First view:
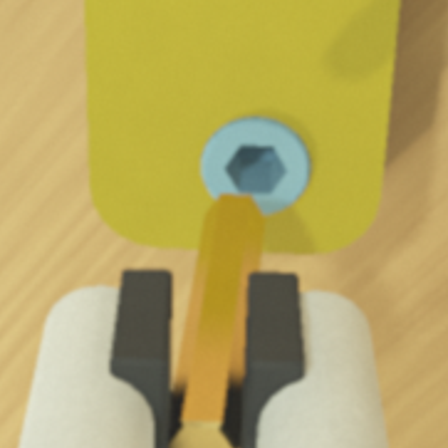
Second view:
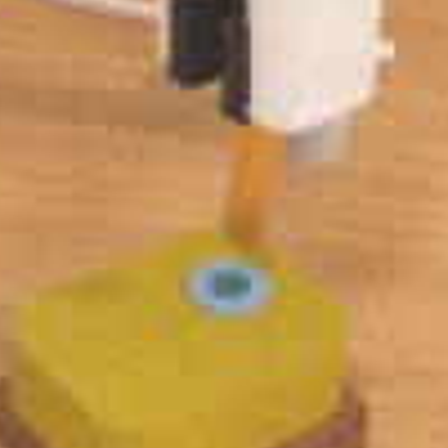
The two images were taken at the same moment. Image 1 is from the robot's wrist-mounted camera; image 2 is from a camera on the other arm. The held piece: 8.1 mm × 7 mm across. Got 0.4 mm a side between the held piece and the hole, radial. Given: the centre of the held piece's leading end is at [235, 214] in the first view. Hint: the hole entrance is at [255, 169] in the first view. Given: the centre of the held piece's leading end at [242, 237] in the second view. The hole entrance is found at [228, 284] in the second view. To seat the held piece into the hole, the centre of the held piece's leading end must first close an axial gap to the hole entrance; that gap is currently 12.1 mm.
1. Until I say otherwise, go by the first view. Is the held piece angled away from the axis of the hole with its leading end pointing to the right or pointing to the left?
Right
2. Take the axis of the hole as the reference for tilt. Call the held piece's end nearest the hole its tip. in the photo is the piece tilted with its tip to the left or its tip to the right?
right
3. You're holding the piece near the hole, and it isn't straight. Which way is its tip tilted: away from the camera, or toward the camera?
toward
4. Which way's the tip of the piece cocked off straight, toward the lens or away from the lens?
Toward
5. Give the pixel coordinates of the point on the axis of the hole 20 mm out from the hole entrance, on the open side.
[251, 246]
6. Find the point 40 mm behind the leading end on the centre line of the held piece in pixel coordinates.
[205, 417]
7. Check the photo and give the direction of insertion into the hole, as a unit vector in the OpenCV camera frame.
[0.01, -0.50, 0.87]
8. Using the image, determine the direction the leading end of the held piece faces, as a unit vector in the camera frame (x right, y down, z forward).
[0.05, -0.53, 0.85]
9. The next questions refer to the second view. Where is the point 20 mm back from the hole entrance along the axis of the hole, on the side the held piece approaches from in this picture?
[237, 194]
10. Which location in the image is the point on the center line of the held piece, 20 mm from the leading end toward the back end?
[258, 144]
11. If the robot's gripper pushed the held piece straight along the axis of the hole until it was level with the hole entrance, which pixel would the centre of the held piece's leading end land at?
[237, 290]
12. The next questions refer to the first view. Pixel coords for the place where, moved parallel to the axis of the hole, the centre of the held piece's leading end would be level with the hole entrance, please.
[239, 169]
